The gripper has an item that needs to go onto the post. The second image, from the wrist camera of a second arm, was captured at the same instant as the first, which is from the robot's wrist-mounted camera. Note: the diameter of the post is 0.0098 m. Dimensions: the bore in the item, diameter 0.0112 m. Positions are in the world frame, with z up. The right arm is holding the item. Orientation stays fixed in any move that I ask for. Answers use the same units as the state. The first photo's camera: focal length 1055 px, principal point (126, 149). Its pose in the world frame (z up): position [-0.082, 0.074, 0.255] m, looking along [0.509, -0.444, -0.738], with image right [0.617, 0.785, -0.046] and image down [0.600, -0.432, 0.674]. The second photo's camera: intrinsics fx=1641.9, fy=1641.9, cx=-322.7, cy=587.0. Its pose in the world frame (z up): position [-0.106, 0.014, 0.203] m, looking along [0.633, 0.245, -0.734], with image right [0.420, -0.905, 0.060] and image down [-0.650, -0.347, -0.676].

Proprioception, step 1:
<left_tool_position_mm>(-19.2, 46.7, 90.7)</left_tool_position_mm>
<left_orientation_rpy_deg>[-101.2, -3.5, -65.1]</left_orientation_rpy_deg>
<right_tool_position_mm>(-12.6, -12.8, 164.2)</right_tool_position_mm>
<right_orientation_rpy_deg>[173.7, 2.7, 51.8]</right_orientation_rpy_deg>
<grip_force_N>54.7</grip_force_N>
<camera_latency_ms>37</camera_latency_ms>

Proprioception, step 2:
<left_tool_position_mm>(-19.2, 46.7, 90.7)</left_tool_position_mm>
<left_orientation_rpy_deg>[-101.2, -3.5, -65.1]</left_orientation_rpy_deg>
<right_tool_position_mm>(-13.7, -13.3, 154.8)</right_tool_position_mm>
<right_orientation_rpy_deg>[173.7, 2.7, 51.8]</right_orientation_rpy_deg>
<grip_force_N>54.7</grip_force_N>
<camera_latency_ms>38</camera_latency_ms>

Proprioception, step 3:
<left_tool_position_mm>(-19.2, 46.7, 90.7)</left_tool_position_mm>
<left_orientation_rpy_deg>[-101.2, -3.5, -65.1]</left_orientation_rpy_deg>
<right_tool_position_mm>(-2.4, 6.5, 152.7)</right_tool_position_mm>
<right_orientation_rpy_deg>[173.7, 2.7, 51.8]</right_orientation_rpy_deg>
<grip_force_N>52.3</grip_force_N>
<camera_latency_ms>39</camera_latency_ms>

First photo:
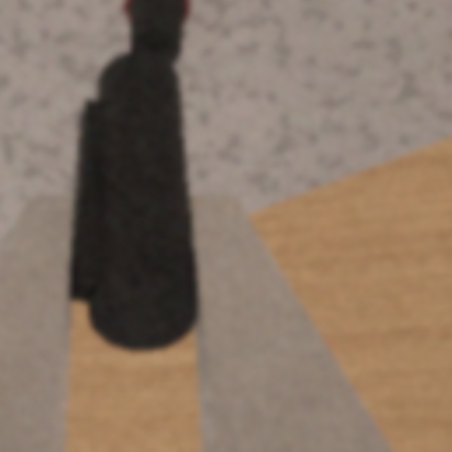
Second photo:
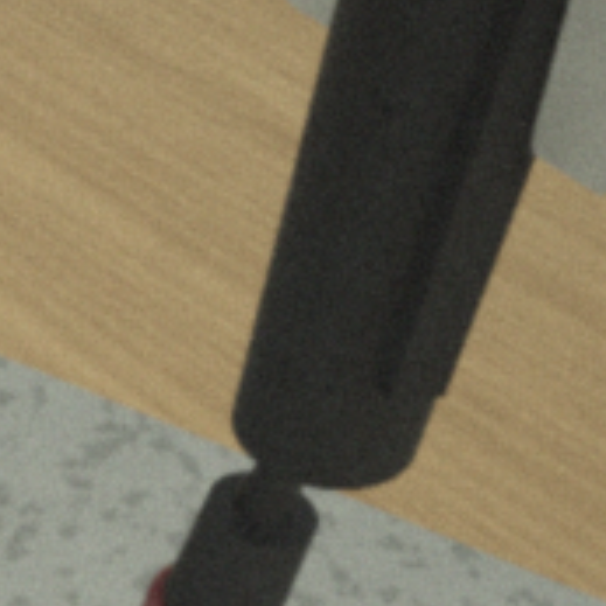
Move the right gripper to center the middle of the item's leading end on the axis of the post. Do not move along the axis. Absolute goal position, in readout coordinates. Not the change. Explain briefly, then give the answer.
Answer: Now at (-2.4, 6.5, 152.7)
Move by (2.1, 1.4, 0.0)
x: -2.4 + 2.1 = -0.3
y: 6.5 + 1.4 = 7.9
z: 152.7 + 0.0 = 152.7
So: (-0.3, 7.9, 152.7)
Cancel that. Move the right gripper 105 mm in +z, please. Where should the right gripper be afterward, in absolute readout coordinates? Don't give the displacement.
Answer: (-2.4, 6.5, 257.7)
